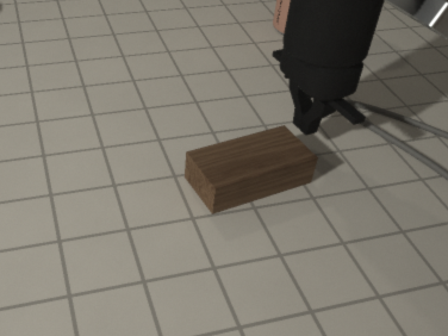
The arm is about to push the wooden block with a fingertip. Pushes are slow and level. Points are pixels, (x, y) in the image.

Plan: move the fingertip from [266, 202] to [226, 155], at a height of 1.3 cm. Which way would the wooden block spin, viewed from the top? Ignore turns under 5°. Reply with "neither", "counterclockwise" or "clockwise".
clockwise
